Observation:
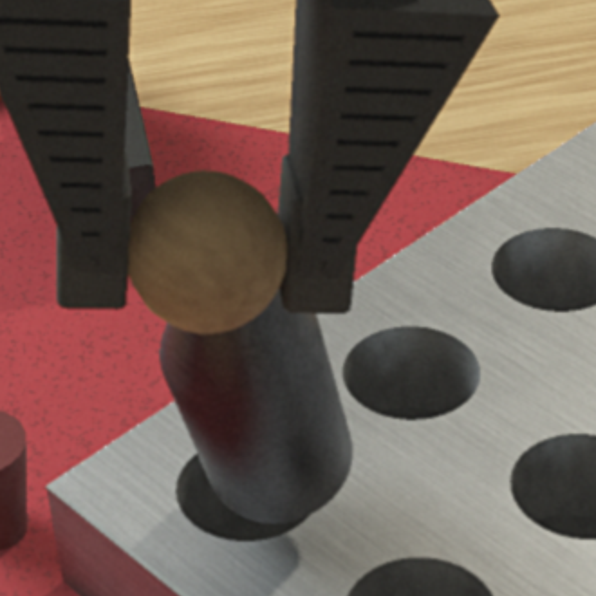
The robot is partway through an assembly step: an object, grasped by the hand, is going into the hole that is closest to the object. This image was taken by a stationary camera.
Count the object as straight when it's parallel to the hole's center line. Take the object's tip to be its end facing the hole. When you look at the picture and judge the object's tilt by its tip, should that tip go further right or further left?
The tip should go further left.

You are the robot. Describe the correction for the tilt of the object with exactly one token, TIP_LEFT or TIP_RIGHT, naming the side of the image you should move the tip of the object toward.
TIP_LEFT

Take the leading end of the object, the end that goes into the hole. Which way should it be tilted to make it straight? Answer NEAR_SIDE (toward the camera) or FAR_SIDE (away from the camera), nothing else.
NEAR_SIDE

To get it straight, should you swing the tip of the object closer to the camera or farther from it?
closer

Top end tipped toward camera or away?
toward

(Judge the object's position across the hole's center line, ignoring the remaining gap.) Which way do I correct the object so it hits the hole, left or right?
left

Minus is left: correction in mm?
-6.0 mm

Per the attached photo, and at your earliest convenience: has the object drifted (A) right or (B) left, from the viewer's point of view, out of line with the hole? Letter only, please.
A

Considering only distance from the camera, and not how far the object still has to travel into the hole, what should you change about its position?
Move it farther from the camera

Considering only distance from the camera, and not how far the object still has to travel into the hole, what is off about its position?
It is too close to the camera
